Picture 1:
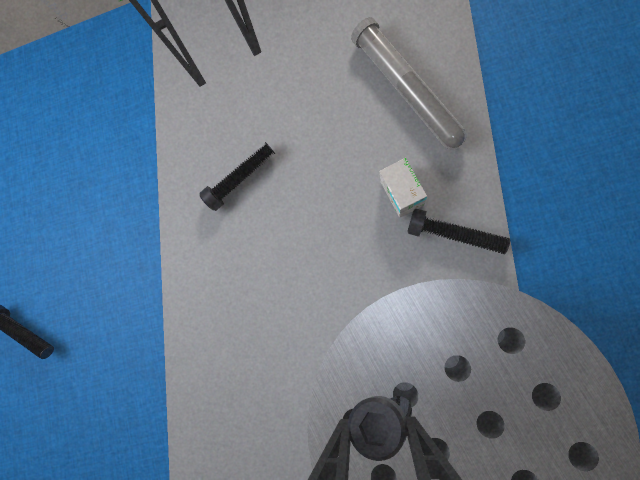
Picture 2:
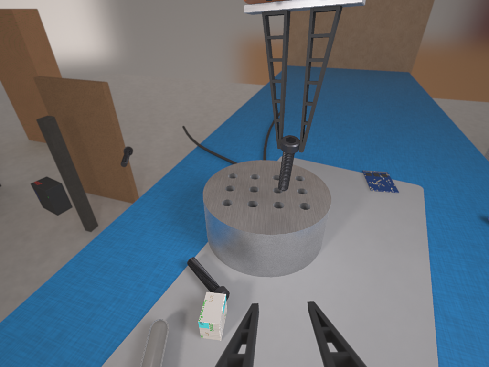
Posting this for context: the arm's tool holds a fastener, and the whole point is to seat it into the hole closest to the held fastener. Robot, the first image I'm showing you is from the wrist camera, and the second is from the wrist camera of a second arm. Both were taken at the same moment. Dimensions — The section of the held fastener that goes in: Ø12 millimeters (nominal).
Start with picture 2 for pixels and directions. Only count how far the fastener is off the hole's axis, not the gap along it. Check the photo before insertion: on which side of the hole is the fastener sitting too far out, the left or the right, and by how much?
The right, 3.2 mm

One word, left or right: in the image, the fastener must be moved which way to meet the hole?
left

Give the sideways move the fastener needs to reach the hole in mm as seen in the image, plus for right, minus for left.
-3.2 mm

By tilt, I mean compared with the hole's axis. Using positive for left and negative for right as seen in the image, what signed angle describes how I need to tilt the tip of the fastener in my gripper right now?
-3°

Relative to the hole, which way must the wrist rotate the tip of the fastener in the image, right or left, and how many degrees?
Right, 3 degrees

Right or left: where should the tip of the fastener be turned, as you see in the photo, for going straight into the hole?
right

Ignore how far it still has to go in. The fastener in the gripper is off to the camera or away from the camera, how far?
To the camera, 1.2 mm.

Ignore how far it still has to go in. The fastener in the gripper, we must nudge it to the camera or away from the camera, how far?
Away from the camera, 1.2 mm.

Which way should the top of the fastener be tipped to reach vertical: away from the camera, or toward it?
away
